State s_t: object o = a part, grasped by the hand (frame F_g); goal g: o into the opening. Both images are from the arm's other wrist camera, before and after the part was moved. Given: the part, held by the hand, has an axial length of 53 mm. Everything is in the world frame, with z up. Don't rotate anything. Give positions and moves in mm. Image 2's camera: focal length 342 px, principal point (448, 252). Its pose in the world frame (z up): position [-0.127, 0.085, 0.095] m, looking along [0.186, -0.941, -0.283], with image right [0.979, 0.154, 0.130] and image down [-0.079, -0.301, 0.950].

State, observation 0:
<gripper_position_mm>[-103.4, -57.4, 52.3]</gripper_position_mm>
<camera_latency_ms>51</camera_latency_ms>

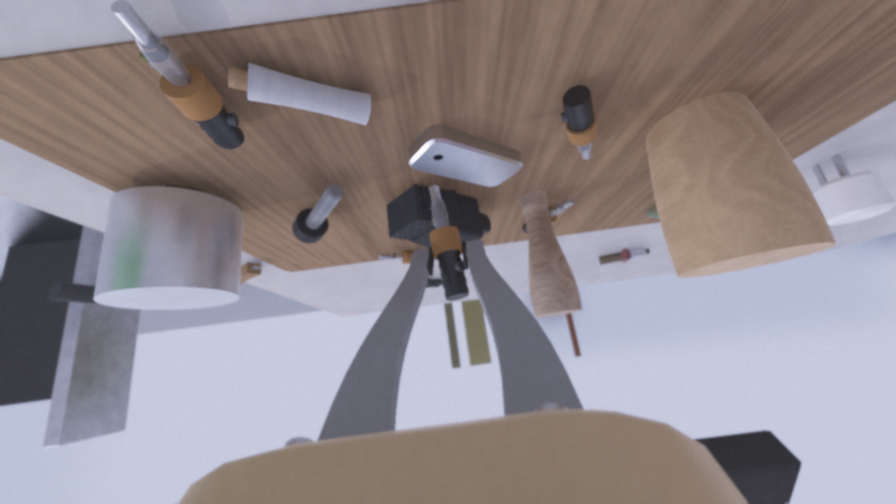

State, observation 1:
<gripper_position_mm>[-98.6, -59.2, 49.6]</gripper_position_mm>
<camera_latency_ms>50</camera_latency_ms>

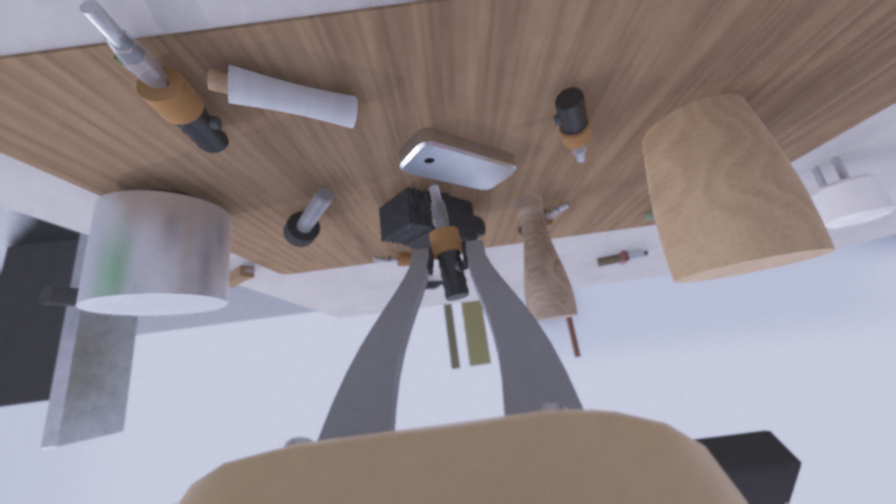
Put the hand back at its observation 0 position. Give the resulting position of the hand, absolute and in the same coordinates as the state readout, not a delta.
[-103.4, -57.4, 52.3]
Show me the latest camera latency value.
50 ms
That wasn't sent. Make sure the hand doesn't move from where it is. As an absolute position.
[-98.6, -59.2, 49.6]
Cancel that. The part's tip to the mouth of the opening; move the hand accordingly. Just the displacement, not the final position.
[-1.1, 3.9, -12.0]
